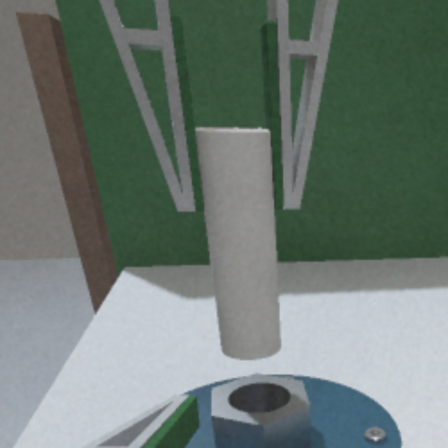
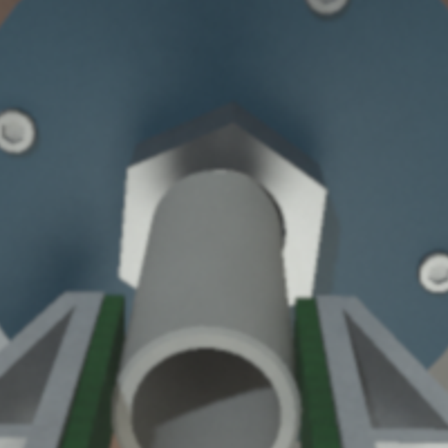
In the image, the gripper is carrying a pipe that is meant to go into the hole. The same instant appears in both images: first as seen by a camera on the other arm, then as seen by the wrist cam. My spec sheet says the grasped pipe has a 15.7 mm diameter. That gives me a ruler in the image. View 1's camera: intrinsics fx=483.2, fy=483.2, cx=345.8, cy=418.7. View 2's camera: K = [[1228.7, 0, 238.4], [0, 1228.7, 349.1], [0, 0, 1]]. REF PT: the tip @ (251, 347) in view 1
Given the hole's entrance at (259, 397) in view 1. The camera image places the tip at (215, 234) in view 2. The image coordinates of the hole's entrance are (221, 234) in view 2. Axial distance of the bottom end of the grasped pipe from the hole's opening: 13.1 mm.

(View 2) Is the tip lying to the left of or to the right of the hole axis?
Left
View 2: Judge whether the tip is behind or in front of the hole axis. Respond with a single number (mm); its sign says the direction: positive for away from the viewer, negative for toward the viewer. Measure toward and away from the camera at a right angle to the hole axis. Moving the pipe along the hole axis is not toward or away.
-4.0
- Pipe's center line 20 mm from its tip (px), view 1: (245, 271)
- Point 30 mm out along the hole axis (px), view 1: (250, 288)
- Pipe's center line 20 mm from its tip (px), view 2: (212, 292)
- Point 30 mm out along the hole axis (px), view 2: (218, 317)
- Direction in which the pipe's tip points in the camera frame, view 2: [0.00, -0.39, 0.92]
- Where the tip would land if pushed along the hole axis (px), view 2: (217, 204)
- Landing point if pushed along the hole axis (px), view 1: (255, 390)
